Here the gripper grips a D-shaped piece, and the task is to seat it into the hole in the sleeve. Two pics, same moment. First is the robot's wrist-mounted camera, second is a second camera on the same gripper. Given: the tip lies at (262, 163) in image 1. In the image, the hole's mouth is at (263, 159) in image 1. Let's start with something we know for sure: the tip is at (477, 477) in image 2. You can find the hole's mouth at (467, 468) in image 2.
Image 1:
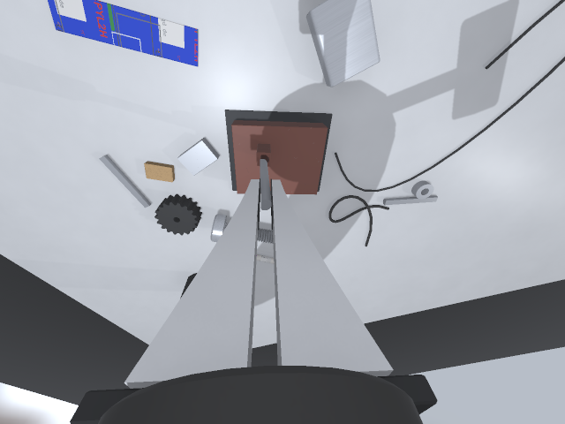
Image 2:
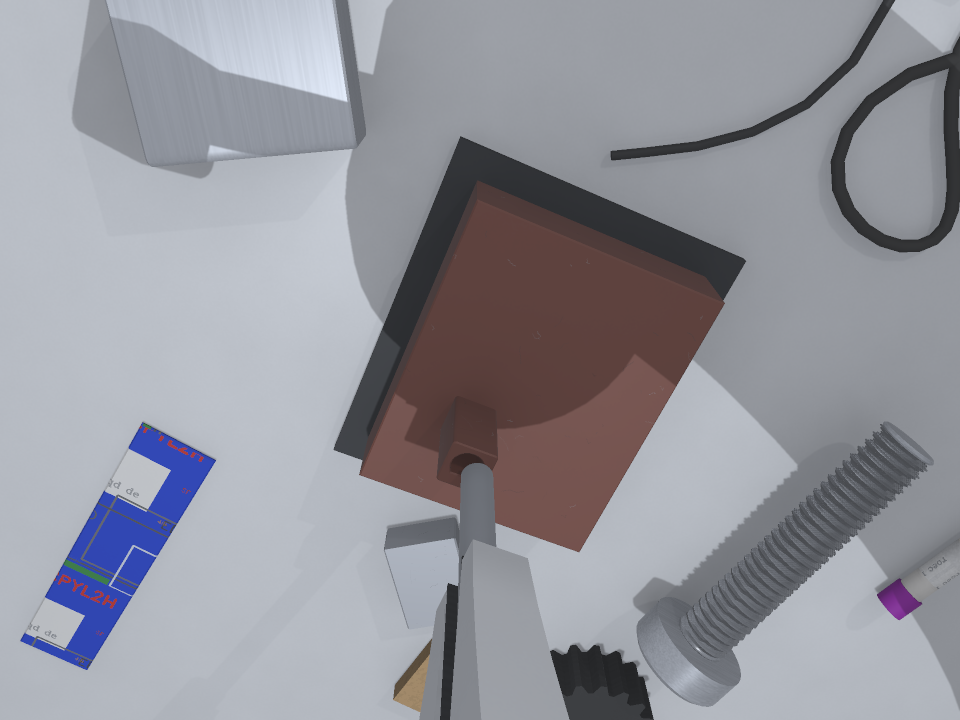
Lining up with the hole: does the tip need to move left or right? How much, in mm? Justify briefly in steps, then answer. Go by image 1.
Tip at (262, 163), hole at (263, 159)
Gap along the axis ≈ 0.3 mm
Pushed straight in, it lands at (262, 163)
Its miss has a component of 1.2 px left
Scale that way ≈ 1.07 px/mm
Offset = 1.2 / 1.07 = 1.1 mm
Answer: Right, 1.1 mm

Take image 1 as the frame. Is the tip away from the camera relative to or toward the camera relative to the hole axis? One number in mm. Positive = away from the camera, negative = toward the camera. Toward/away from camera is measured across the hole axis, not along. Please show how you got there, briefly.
Image 1: tip at (262, 163), hole at (263, 159)
Image 2: tip at (477, 477), hole at (467, 468)
Let g be the gap along the axis, d the offset away from image 1's camera, and s the offset to the right in image 1
s ≈ -1.1 mm
In image 1 it looks 3.4 mm out along the axis: 0.35 g + 0.94 d + 0.01 s = 3.4
In image 2 it looks 2.2 mm out along the axis: 0.53 g + 0.33 d - 0.78 s = 2.2
Solving: g = 0.4 mm, d = 3.5 mm
Answer: 3.5

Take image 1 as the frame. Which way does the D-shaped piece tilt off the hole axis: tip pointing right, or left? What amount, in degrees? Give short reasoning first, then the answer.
Tip at (262, 163)
50 mm back along its center line: (264, 188)
If it were straight, that would be at (261, 188)
The difference has a component of 2.5 px right
At about 1.35 px/mm, that's 2.5 / 1.35 = 1.9 mm
Its rear end leans asin(1.9 / 50) = 2° that way, so its tip points left
Answer: Left, 2°

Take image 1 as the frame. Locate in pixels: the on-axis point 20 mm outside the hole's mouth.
(263, 168)

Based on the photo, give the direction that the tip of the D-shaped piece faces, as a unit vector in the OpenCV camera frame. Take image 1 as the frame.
[-0.09, -0.55, 0.83]

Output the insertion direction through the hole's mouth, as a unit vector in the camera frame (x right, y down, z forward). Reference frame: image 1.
[-0.05, -0.56, 0.83]

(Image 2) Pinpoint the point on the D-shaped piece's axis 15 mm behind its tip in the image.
(477, 506)

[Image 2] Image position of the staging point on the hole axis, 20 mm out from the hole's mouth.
(466, 511)

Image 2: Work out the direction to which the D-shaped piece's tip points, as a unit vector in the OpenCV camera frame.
[-0.01, -0.39, 0.92]

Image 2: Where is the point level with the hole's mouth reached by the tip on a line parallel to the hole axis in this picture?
(477, 476)
